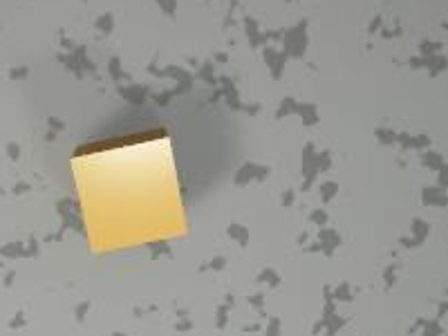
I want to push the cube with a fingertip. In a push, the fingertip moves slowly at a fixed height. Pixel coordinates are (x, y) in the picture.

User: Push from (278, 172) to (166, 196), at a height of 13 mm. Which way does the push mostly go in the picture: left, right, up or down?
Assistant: left

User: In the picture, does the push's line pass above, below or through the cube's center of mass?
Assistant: Below it

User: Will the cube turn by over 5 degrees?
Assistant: Yes
